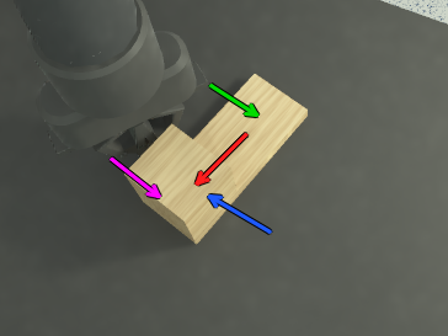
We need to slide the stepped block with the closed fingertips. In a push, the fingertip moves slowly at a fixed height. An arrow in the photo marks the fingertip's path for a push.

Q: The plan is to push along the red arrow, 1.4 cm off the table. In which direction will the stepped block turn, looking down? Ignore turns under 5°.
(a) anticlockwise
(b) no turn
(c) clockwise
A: b
